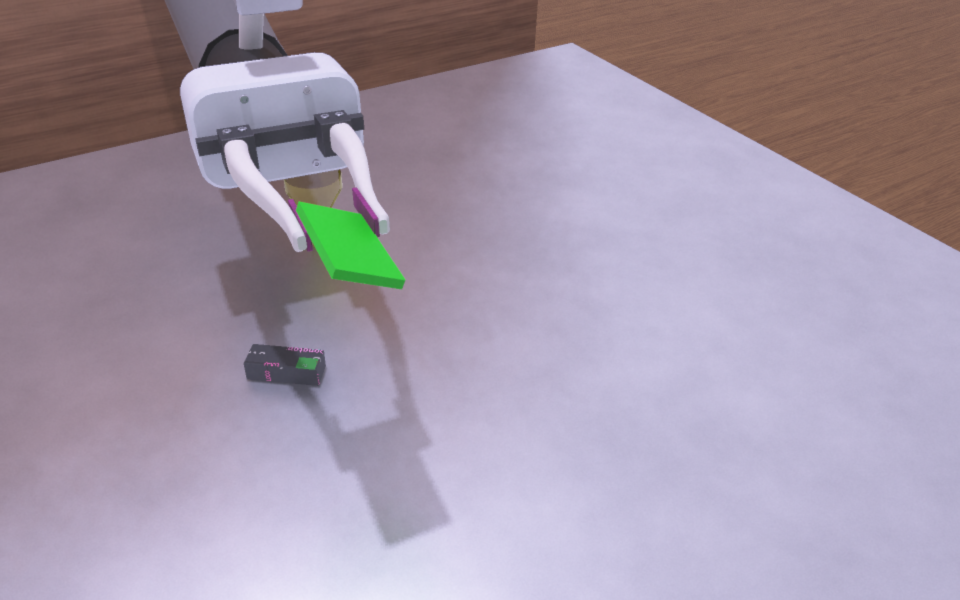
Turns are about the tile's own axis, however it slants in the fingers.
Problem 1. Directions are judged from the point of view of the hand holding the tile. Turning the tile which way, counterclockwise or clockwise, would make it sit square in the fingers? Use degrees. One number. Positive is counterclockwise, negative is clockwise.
-24
